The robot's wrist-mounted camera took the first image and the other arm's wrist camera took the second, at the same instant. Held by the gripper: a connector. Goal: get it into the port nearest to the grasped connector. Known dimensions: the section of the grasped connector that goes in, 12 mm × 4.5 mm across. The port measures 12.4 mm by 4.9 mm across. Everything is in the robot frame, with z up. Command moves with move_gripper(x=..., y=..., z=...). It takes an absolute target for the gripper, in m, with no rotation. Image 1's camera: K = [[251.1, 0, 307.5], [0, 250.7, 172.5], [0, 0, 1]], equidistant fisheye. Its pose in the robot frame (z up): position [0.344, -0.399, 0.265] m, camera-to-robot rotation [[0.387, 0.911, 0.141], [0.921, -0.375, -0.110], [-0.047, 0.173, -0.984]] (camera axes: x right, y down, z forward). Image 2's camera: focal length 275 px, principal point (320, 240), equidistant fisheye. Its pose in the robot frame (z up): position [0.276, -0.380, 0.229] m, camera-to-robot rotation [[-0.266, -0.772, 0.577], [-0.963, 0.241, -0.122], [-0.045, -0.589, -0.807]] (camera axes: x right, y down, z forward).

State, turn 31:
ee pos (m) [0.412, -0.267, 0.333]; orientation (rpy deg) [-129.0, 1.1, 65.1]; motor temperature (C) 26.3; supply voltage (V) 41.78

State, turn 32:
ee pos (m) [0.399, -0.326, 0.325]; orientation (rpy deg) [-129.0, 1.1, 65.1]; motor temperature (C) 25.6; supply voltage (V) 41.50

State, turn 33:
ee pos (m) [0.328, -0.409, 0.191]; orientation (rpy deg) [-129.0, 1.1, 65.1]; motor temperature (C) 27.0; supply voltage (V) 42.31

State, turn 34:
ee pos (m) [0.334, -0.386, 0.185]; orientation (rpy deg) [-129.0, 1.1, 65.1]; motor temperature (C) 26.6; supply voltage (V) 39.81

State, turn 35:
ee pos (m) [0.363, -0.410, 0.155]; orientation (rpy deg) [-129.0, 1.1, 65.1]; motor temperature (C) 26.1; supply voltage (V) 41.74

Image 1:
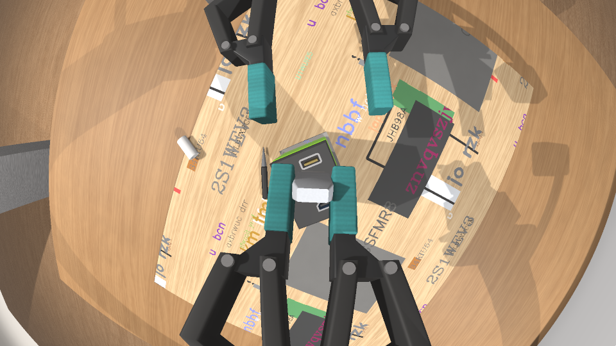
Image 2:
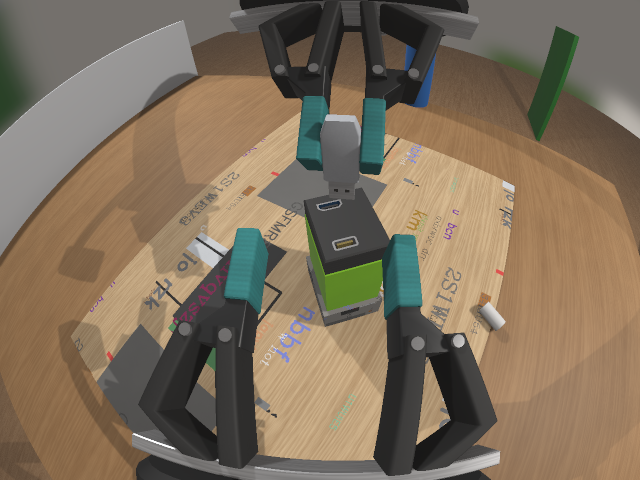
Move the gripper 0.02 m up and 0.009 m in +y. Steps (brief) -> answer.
Now at [0.363, -0.410, 0.155]
Move by [0.000, 0.009, 0.020]
x: 0.363 + 0.000 = 0.363
y: -0.410 + 0.009 = -0.401
z: 0.155 + 0.020 = 0.175
Answer: move_gripper(x=0.363, y=-0.401, z=0.175)
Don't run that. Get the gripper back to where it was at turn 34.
move_gripper(x=0.334, y=-0.386, z=0.185)
